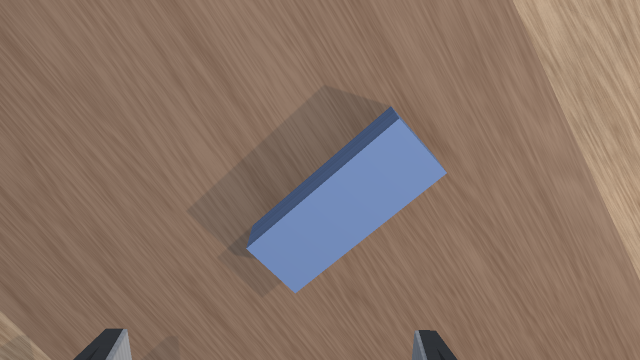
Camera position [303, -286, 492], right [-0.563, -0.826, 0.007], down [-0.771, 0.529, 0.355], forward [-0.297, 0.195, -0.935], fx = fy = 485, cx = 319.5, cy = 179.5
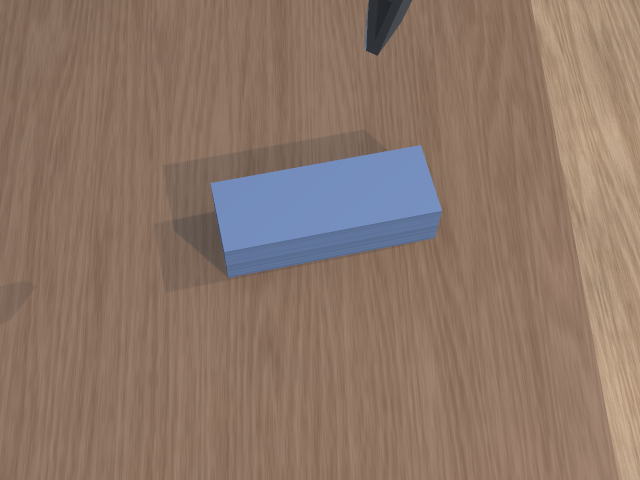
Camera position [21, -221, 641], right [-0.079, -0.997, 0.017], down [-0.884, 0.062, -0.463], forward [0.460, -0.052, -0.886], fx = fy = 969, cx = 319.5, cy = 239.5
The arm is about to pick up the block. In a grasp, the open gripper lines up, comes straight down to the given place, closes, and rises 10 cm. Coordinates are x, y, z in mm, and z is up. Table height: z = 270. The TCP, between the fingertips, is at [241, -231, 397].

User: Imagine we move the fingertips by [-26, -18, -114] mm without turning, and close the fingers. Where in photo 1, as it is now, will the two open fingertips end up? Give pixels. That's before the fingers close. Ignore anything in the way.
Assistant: [283, 205] and [427, 207]

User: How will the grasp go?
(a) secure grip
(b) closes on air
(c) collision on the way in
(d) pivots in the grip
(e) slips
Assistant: c

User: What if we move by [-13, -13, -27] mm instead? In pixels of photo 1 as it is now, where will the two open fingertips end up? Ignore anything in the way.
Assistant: [226, 303] and [454, 304]

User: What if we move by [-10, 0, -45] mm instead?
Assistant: [198, 281] and [401, 283]

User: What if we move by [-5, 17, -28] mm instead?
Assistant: [133, 327] and [355, 329]
